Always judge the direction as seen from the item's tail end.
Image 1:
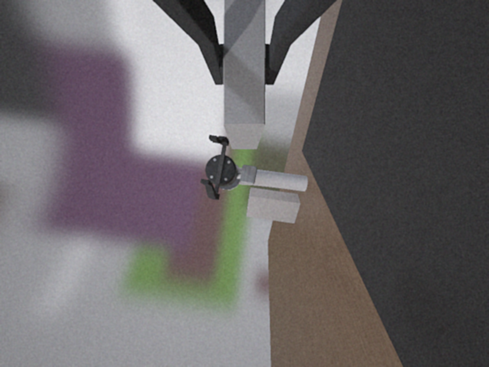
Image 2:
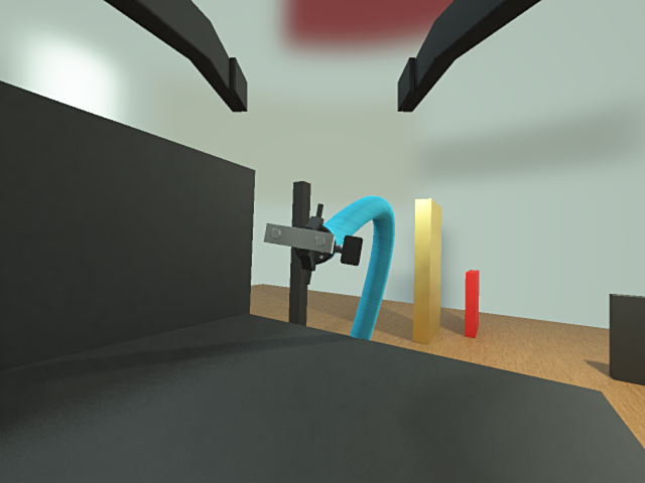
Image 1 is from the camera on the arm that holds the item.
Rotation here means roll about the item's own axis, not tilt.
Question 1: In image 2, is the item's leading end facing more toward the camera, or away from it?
toward
